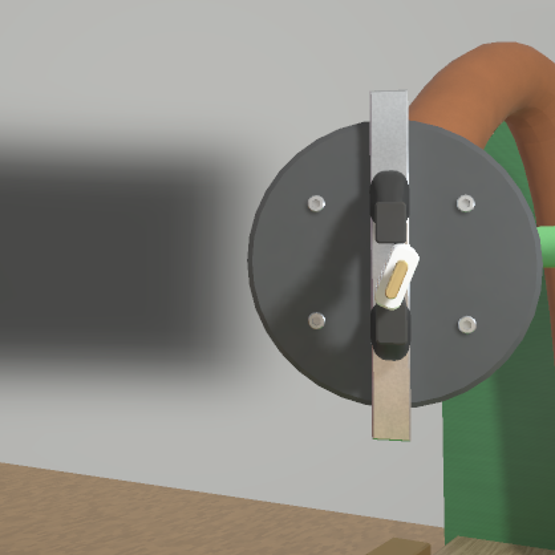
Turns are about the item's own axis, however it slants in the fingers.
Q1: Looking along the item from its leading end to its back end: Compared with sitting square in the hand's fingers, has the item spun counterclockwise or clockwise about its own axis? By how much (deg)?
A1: clockwise, 22°

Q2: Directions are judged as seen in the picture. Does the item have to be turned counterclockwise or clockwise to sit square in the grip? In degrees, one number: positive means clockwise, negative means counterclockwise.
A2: -22

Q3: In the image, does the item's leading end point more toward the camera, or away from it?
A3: toward
